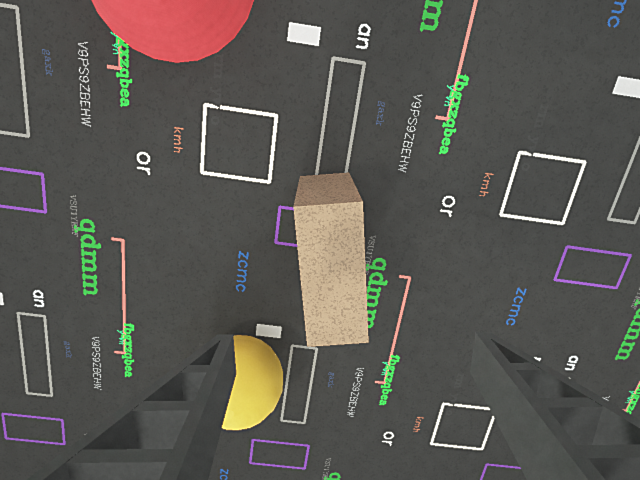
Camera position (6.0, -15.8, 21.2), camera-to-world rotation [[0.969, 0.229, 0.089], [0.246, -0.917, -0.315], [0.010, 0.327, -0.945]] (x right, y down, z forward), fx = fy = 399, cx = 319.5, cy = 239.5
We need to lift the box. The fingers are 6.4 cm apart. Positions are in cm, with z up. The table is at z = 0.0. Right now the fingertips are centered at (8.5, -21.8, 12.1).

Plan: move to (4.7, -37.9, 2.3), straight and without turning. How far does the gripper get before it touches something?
All the way

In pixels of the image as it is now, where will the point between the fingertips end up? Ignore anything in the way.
(208, 461)
